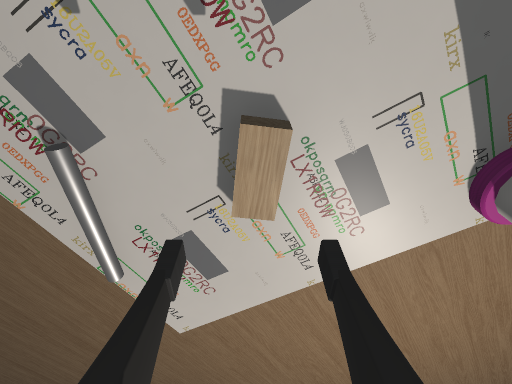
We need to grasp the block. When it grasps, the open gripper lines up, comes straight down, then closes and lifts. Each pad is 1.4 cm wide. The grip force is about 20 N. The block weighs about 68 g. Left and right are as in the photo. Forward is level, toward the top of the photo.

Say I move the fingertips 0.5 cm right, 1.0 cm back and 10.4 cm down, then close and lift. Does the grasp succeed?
No.

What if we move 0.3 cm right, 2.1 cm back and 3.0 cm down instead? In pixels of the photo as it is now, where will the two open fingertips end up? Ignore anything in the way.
[202, 241] and [310, 241]

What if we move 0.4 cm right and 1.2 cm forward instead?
[189, 234] and [329, 234]

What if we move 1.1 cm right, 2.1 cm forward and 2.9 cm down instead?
[208, 191] and [331, 192]

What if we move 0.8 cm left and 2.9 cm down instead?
[182, 219] and [298, 219]

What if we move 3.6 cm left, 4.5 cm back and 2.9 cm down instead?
[153, 266] and [255, 266]

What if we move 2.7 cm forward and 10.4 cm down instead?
[207, 138] and [297, 139]

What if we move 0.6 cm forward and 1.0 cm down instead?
[187, 230] and [317, 230]
